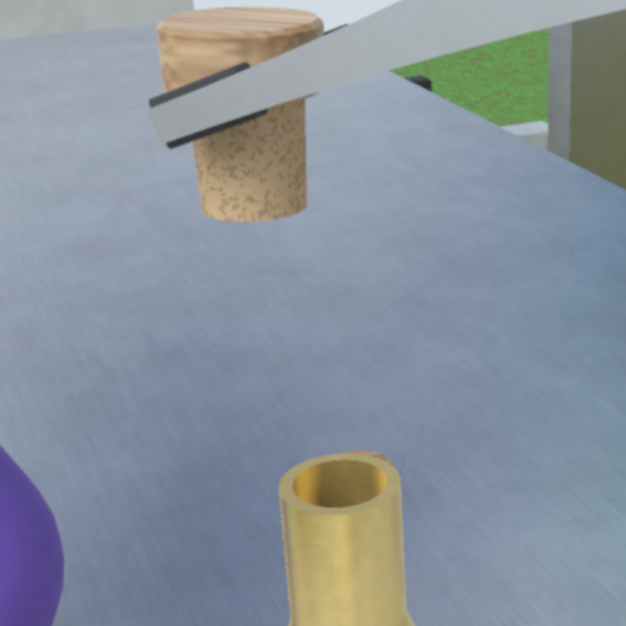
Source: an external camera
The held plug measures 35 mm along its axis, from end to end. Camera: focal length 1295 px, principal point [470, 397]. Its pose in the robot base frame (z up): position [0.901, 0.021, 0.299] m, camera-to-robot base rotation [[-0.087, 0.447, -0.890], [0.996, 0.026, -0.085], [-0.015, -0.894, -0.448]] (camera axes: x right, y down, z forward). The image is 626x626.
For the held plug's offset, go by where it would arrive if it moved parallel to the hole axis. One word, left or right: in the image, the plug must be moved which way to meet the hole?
right

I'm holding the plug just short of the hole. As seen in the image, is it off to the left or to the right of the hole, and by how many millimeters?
To the left, 13 mm

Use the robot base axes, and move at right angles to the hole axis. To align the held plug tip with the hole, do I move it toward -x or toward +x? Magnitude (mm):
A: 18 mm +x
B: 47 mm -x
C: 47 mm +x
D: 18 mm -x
D
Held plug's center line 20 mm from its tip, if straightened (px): [244, 100]
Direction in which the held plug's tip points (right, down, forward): [0.00, 0.90, 0.43]

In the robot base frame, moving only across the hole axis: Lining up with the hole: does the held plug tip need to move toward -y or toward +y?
+y
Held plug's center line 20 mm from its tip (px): [246, 100]

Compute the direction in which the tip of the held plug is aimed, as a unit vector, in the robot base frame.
[0.02, -0.01, -1.00]

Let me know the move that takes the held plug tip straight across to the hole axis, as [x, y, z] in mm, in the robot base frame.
[-18.3, 8.8, 0.0]

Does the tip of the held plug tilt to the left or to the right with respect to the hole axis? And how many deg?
1 degree left
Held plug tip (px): [254, 206]
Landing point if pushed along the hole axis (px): [284, 525]
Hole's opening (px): [339, 483]

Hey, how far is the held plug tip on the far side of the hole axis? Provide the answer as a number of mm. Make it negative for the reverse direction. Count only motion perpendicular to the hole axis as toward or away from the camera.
-16

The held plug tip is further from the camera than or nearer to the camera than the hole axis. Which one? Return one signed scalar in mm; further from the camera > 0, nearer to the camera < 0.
-16
